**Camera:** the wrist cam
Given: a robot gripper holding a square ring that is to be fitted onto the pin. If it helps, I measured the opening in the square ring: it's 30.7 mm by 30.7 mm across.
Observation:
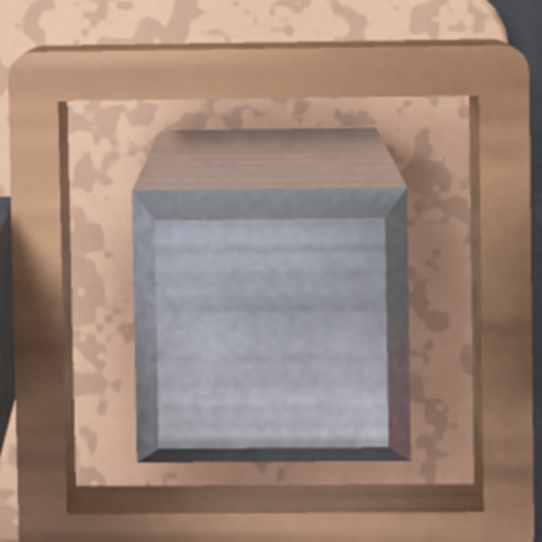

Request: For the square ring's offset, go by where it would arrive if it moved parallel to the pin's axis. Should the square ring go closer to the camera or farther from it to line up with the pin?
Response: Farther

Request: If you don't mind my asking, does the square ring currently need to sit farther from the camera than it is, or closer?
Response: farther
